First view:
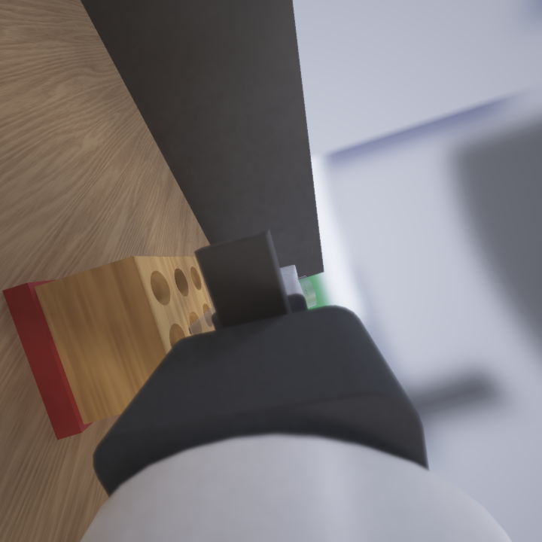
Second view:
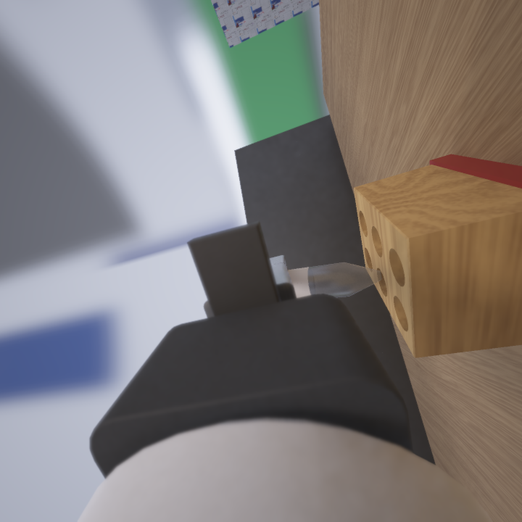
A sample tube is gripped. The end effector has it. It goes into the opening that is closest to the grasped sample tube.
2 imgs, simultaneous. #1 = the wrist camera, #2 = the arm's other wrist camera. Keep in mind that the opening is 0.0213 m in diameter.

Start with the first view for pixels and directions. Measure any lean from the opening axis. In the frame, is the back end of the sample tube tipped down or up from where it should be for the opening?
up
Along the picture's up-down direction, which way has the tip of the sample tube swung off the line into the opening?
Downward
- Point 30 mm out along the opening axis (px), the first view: (226, 326)
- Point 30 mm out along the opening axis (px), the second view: (339, 279)
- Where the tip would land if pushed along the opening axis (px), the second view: (396, 272)
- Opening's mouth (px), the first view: (178, 341)
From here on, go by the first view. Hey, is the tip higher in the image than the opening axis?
Yes
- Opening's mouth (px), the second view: (396, 267)
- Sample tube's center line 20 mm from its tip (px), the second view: (343, 279)
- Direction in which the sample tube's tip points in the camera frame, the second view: [0.91, -0.15, -0.38]
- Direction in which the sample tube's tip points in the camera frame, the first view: [-0.94, 0.30, -0.14]
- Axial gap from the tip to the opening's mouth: 8.0 mm
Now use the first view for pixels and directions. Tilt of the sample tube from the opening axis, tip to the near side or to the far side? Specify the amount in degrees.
Near side, 10°
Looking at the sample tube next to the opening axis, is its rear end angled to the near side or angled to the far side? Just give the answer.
Far side
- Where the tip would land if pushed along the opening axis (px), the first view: (177, 334)
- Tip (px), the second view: (380, 275)
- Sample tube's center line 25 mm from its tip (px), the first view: (230, 317)
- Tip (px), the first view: (190, 330)
